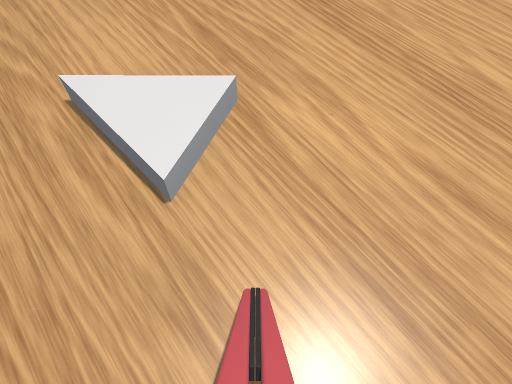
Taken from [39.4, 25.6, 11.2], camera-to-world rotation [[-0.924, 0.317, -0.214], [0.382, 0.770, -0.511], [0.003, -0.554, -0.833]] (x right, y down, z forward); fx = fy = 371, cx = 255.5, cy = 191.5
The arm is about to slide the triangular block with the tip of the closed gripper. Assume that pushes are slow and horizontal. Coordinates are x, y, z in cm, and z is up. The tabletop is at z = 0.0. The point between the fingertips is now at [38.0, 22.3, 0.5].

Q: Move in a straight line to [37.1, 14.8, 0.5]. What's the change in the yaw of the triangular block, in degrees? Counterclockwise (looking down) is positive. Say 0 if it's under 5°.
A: 15

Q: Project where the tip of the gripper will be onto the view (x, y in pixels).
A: [207, 116]

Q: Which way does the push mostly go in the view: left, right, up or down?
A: up
